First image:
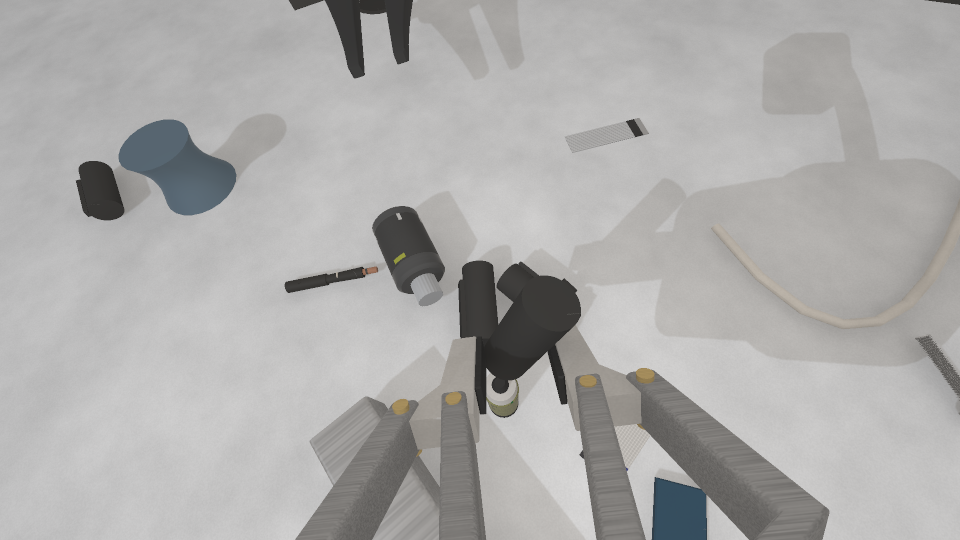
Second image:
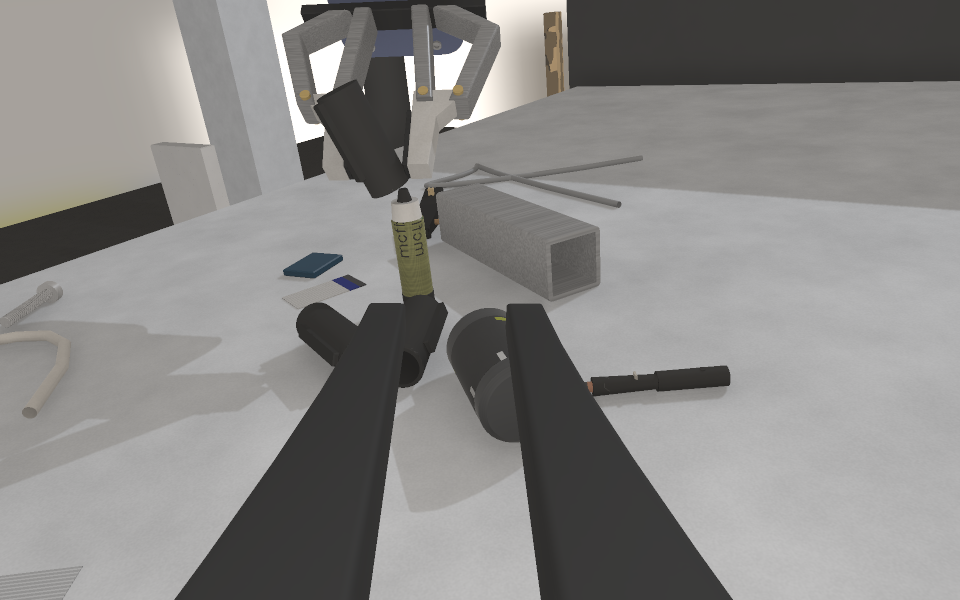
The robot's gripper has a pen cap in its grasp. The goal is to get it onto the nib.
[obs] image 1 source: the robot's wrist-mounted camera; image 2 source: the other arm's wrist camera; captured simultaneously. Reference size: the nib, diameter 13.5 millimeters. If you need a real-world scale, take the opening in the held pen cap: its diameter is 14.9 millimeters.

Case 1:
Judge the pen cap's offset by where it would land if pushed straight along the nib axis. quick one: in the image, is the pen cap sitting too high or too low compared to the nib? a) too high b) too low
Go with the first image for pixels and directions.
a
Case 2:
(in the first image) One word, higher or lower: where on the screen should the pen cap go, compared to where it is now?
lower
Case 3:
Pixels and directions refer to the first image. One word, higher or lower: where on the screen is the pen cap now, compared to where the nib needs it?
higher
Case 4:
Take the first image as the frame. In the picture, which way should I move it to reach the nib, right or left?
left
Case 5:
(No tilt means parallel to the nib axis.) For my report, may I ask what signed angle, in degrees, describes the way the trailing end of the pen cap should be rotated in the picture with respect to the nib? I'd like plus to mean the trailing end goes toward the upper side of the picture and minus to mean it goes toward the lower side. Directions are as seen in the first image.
-7°
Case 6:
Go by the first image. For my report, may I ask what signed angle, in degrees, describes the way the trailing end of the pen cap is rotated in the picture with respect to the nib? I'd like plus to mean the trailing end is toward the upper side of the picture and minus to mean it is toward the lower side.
+7°
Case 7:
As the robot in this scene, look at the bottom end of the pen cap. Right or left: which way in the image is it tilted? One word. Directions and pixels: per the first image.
left
